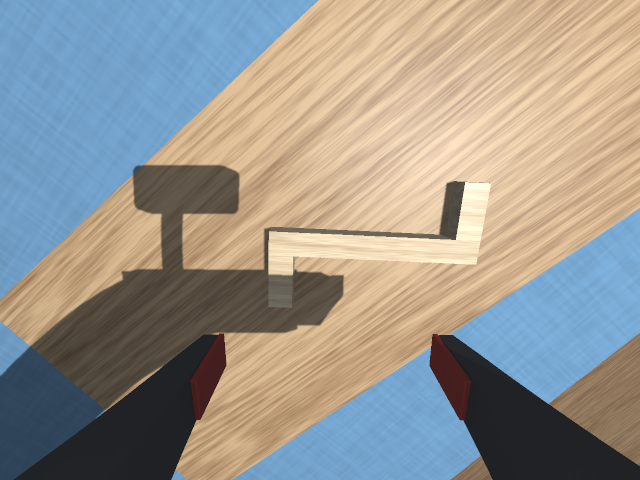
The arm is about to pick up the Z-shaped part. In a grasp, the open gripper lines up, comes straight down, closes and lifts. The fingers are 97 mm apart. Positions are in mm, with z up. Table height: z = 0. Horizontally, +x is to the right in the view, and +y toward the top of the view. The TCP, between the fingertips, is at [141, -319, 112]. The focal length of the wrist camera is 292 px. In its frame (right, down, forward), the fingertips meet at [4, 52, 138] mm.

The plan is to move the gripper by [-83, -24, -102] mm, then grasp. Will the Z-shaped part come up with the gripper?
No
